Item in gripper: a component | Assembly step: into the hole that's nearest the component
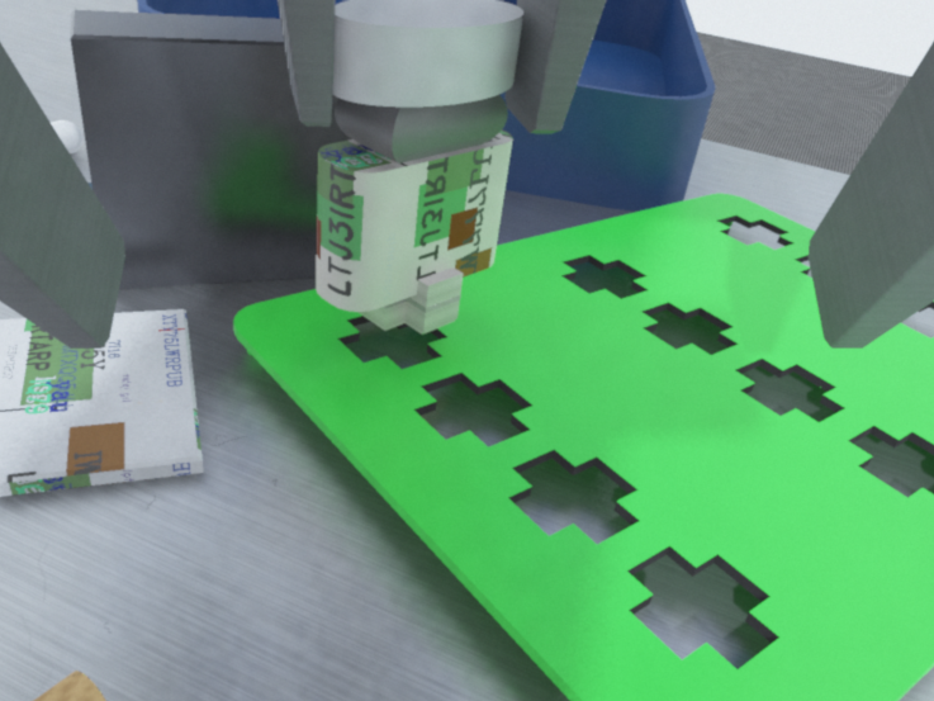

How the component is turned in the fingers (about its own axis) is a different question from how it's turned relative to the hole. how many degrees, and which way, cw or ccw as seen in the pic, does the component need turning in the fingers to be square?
30.4° cw

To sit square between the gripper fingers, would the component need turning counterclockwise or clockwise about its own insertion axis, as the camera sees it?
Clockwise

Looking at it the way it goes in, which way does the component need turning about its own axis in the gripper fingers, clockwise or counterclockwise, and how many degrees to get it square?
30.4° clockwise

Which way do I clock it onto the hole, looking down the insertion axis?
Clockwise

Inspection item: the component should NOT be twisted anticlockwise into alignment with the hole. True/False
True

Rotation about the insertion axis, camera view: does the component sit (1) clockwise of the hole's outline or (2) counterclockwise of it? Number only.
2

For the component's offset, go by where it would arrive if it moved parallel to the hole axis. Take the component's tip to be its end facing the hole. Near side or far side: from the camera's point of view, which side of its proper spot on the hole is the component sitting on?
Far side

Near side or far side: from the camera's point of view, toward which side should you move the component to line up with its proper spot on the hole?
Near side

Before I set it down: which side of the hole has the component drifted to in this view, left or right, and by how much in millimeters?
Right, 2.1 millimeters

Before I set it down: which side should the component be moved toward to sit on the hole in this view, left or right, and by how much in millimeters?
Left, 2.1 millimeters
